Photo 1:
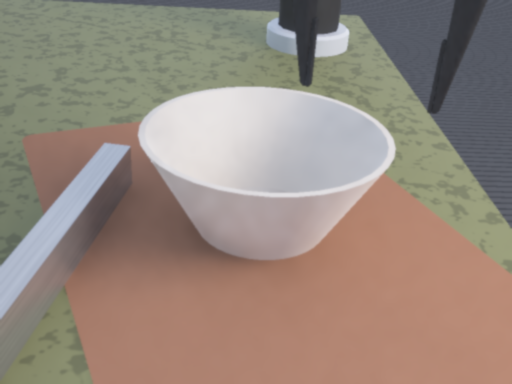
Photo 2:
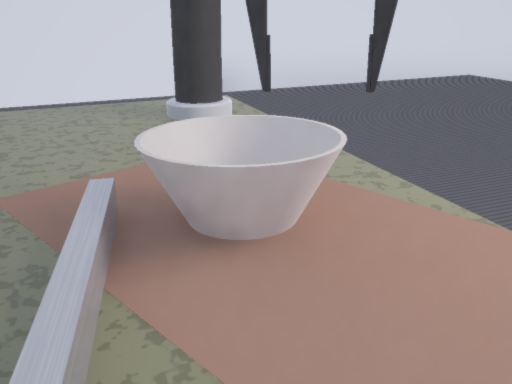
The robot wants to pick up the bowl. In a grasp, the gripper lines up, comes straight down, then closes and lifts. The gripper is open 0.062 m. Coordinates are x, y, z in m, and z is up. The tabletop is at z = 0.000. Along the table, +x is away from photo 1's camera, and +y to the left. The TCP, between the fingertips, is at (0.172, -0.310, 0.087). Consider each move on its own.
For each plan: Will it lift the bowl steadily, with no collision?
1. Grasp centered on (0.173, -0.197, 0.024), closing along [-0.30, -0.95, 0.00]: No.
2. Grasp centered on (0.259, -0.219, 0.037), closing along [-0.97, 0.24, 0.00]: No.
